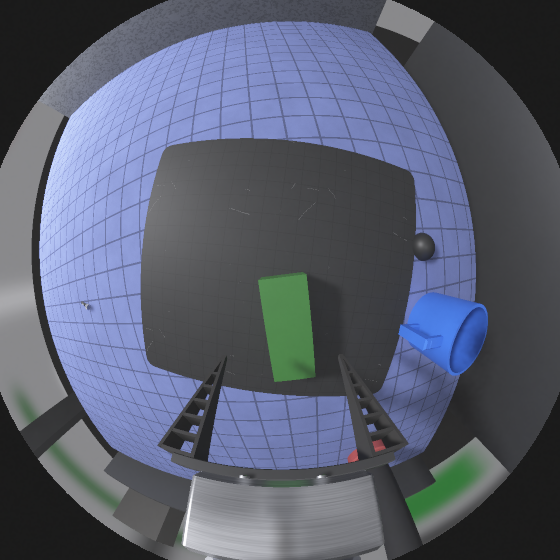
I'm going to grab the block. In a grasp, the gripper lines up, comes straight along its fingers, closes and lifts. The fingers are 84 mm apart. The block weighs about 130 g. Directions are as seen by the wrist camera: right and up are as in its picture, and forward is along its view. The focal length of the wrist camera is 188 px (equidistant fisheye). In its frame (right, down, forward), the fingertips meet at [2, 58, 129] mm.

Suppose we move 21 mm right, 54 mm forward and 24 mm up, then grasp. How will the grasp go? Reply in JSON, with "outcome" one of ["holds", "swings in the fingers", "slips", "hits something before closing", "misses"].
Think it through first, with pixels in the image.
Open fingertips: [261, 314] and [343, 312]
Their height above the table: 14 mm
Way in: clear.
The fingers overlap it by 18 mm from their tips.
Width at the pads: 42 mm
Once gripped, the pads press on it head-on.
Weight: about 130 g
Center of mass: [288, 328]
The pads can hold that.
Answer: {"outcome": "holds"}

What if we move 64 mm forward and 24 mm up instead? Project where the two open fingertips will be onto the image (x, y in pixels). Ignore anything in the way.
[242, 312] and [321, 311]

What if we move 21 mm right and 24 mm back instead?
[248, 373] and [377, 365]

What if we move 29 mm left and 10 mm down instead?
[194, 364] and [300, 369]

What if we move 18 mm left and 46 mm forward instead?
[221, 338] and [306, 338]

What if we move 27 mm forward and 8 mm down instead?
[235, 353] and [329, 352]

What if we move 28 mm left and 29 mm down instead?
[198, 384] and [300, 390]

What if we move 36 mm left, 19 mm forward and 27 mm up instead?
[192, 315] and [290, 317]

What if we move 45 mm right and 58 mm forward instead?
[284, 336] and [360, 332]
